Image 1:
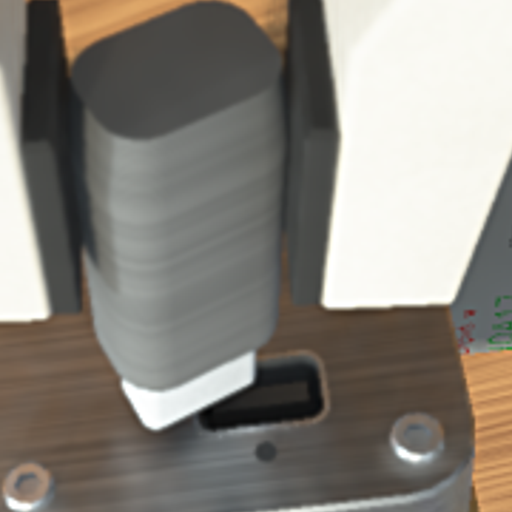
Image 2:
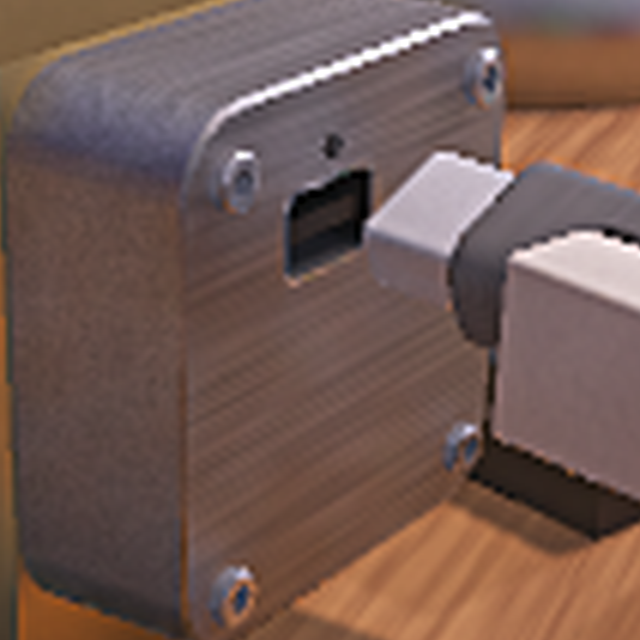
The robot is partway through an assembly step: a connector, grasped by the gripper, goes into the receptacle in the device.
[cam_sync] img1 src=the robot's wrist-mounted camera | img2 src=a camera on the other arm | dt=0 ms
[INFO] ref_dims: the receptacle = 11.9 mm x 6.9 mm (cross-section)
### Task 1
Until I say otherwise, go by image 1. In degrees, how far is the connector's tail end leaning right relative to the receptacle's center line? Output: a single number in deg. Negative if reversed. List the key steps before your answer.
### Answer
Tip at (188, 380)
30 mm back along its center line: (180, 181)
If it were straight, that would be at (134, 190)
The difference has a component of 46.6 px right
At about 13.43 px/mm, that's 46.6 / 13.43 = 3.5 mm
Its tail end leans asin(3.5 / 30) = 7° that way, so its tip points left
So: 7
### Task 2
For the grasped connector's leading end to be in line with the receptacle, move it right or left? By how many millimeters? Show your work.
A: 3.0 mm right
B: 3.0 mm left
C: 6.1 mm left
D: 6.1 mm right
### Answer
Tip at (188, 380), receptacle at (258, 392)
Gap along the axis ≈ 3.6 mm
Pushed straight in, it lands at (193, 397)
Its miss has a component of 64.1 px left
Scale that way ≈ 10.55 px/mm
Offset = 64.1 / 10.55 = 6.1 mm
So: D
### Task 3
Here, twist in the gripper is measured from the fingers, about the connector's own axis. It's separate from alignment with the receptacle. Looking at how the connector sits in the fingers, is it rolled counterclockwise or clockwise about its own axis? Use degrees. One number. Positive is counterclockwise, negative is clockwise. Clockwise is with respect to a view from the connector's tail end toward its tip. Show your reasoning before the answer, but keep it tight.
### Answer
Across its tip, its midline runs from (134, 406) to (242, 354)
Square in the fingers, that would run from (127, 382) to (250, 377)
So it's rolled about 27° counterclockwise
So: 27
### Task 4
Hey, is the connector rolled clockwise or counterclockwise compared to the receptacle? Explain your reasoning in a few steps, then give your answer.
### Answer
Across its tip, its midline runs from (134, 406) to (242, 354)
Matched to the receptacle, that would run from (127, 384) to (250, 375)
So it's rolled about 24° counterclockwise
So: Counterclockwise
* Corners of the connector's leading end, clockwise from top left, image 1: (118, 379), (225, 328), (259, 380), (150, 433)
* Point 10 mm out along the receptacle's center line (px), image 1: (248, 340)
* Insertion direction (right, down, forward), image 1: [0.16, 0.55, 0.82]
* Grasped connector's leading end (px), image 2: (408, 217)
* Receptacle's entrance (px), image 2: (329, 222)
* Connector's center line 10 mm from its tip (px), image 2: (506, 251)
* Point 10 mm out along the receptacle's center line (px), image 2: (435, 251)
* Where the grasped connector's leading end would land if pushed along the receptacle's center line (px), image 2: (371, 206)
